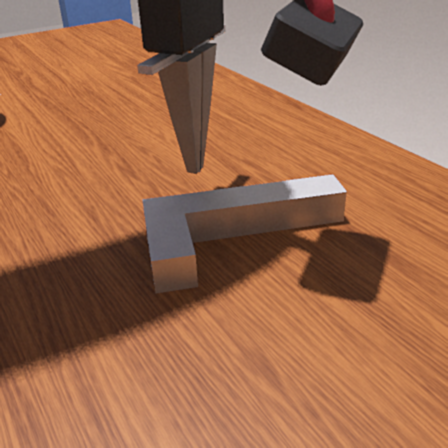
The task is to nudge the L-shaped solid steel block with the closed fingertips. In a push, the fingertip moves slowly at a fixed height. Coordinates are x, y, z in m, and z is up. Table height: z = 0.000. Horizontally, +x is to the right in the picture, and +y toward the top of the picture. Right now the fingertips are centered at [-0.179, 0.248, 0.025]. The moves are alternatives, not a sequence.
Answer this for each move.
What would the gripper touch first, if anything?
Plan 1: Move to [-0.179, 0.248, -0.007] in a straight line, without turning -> The table
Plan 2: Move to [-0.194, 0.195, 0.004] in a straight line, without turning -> The L-shaped solid steel block
